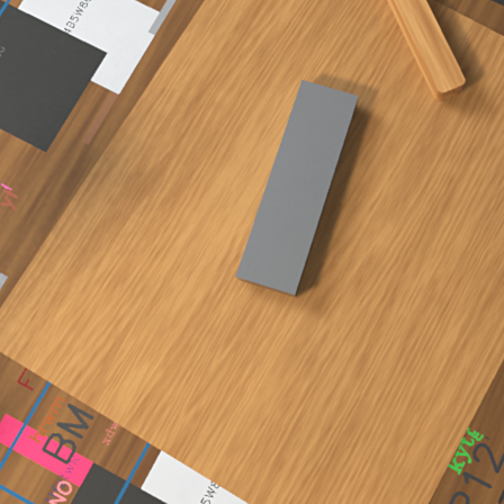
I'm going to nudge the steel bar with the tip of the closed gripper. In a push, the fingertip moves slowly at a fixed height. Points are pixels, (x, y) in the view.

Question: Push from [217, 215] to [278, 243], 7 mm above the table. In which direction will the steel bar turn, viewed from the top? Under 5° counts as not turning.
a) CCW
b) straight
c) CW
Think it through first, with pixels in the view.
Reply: In the view, it goes mostly right.
The center of mass is at [299, 187].
The push's line passes below the center of mass.
Pushing right, below the center of mass, turns it counterclockwise.
Answer: a
